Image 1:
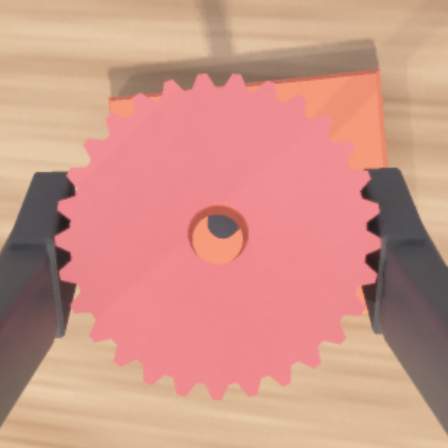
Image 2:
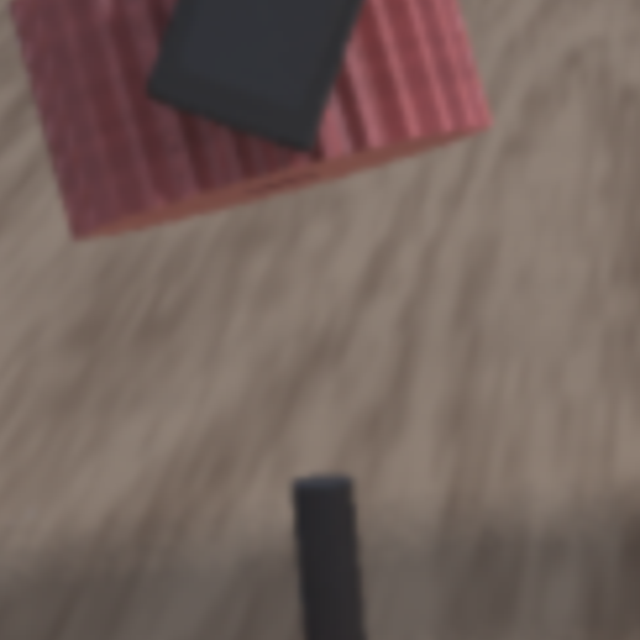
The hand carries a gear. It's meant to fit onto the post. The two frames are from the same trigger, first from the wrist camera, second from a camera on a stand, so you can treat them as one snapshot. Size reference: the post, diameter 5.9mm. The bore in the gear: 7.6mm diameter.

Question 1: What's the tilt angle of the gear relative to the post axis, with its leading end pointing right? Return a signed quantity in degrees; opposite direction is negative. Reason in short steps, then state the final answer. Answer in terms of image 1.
Leading end at (217, 239)
20 mm back along its center line: (218, 234)
If it were straight, that would be at (186, 264)
The difference has a component of 30.3 px right
At about 7.59 px/mm, that's 30.3 / 7.59 = 4.0 mm
Its rear end leans asin(4.0 / 20) = 12° that way, so its leading end points left
Final answer: -12
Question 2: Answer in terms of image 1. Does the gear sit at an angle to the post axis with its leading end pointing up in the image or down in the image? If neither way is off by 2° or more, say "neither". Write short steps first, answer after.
Leading end at (217, 239)
20 mm back along its center line: (218, 234)
If it were straight, that would be at (186, 264)
The difference has a component of 29.8 px up in the image
At about 7.68 px/mm, that's 29.8 / 7.68 = 3.9 mm
Its rear end leans asin(3.9 / 20) = 11° that way, so its leading end points down in the image
Final answer: down
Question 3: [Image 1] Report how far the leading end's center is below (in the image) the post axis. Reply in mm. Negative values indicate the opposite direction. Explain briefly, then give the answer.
Leading end at (217, 239), post at (222, 223)
Gap along the axis ≈ 27.5 mm
Pushed straight on, it lands at (247, 215)
Its miss has a component of 8.2 px up in the image
Scale that way ≈ 5.38 px/mm
Offset = 8.2 / 5.38 = 1.5 mm
Final answer: -1.5
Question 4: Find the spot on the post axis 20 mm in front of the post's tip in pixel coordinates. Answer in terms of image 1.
(198, 240)
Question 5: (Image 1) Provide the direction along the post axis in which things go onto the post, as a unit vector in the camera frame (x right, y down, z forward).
[0.20, -0.09, 0.98]
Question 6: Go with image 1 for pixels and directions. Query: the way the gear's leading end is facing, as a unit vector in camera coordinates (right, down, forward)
[0.00, 0.11, 0.99]
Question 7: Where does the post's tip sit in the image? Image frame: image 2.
(321, 481)
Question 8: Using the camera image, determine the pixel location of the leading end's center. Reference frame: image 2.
(282, 183)
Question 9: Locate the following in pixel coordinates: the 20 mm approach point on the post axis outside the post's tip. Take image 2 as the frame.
(304, 269)
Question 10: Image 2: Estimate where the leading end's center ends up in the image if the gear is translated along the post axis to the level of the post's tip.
(305, 471)
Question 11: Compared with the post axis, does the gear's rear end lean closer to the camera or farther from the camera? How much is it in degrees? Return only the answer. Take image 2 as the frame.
farther, 12°
